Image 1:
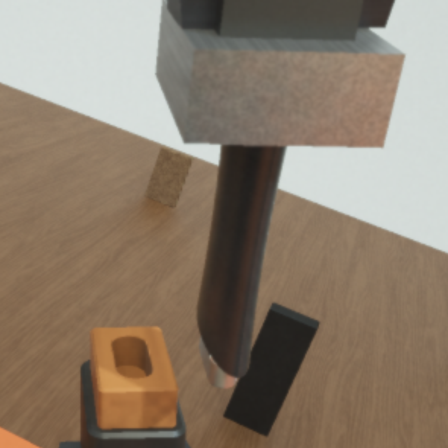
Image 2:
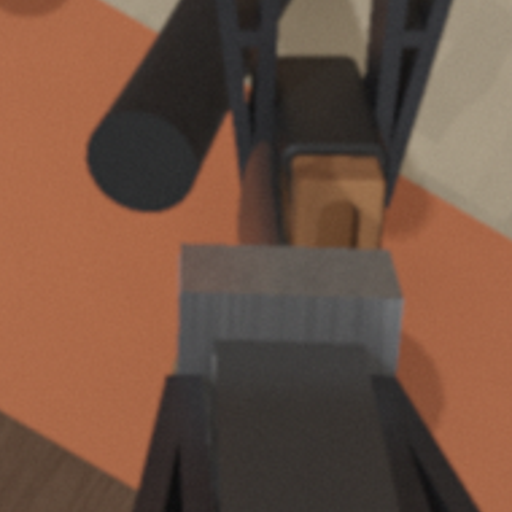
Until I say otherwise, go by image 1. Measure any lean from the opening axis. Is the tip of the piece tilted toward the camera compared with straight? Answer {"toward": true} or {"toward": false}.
{"toward": false}

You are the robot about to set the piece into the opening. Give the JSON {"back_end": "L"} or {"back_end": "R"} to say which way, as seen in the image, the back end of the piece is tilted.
{"back_end": "R"}

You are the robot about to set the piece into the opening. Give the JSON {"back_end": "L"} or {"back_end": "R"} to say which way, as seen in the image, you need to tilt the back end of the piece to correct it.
{"back_end": "L"}

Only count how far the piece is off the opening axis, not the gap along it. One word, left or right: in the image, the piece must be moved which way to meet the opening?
left

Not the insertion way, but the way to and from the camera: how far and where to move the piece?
6.4 mm farther from the camera

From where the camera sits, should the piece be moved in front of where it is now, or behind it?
behind
